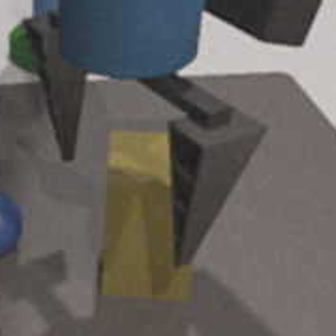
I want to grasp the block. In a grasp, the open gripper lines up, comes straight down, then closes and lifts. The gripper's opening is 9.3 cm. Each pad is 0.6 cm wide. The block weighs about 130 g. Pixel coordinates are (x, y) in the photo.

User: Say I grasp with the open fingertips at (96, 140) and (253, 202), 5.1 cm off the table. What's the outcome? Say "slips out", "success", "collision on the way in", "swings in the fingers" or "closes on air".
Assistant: slips out
